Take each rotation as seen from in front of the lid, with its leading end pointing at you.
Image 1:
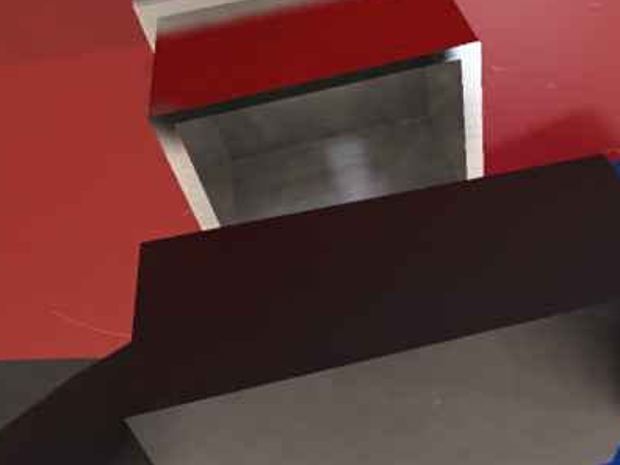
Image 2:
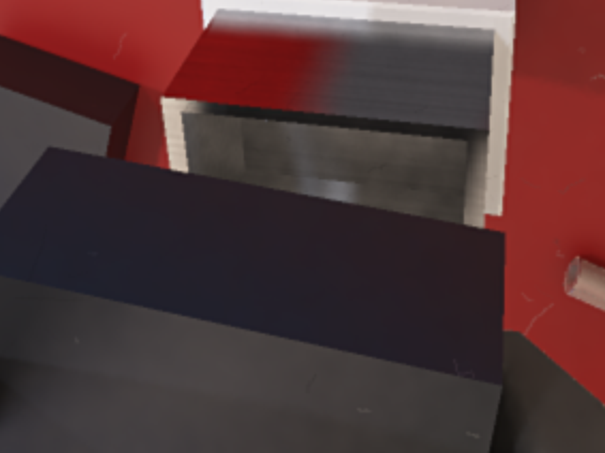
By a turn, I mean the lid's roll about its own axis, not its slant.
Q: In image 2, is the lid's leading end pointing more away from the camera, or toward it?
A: away
